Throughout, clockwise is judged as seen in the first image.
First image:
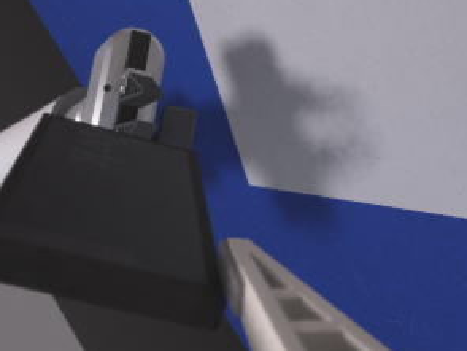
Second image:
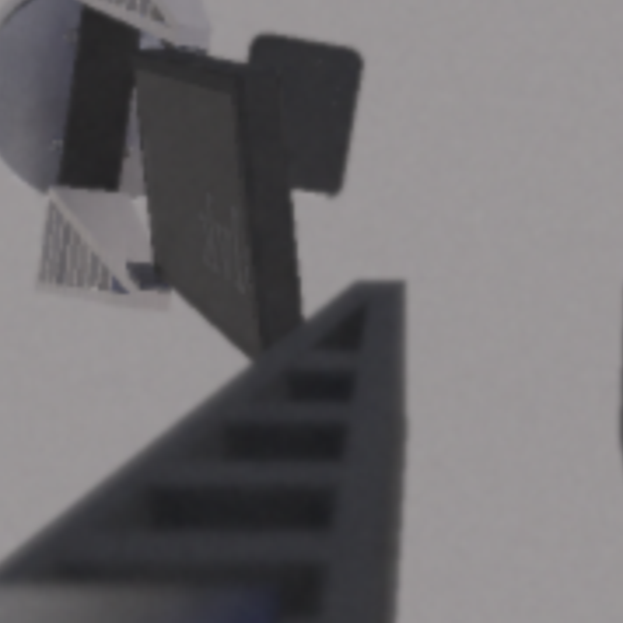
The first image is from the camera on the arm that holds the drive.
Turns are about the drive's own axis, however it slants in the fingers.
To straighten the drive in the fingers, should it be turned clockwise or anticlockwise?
Anticlockwise
